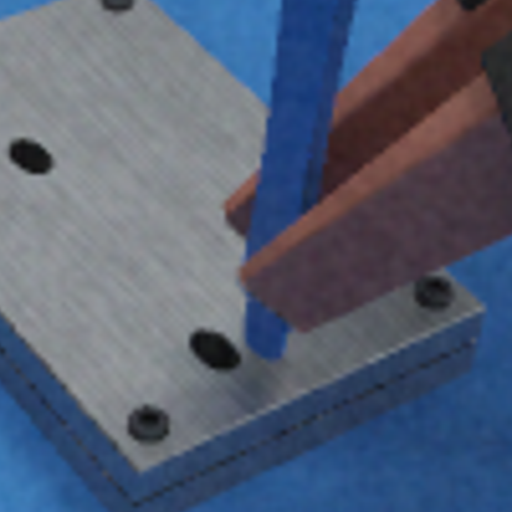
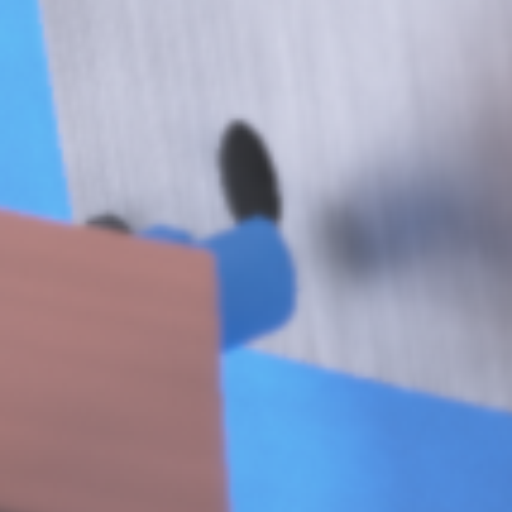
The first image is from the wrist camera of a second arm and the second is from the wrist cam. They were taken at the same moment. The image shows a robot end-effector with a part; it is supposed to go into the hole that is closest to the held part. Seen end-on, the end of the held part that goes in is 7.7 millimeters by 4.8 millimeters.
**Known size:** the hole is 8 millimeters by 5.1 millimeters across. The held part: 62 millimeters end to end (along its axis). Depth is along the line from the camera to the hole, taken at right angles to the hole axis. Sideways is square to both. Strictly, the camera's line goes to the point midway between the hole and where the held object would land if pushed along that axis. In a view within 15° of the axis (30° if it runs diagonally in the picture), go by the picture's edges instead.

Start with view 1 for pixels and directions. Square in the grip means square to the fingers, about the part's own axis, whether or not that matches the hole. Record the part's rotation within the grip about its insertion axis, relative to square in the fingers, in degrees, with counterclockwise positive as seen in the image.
+25°
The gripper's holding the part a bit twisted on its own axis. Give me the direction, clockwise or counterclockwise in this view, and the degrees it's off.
Counterclockwise, 25°
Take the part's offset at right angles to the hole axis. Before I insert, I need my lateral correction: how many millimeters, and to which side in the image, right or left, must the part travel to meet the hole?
6.4 mm, left
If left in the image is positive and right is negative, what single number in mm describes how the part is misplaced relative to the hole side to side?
-6.4 mm
